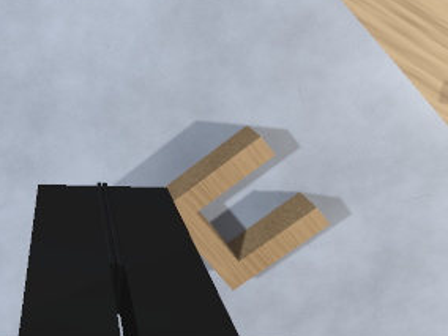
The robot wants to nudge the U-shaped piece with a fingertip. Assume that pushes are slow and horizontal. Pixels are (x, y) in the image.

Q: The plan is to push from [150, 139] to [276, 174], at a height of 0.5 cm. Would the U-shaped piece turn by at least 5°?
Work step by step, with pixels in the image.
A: In the image, it goes mostly right.
The center of mass is at [231, 215]. Projected to the push's height, it's at [228, 211].
The push's line passes above the center of mass.
Pushing right, above the center of mass, turns it clockwise.
Answer: Yes
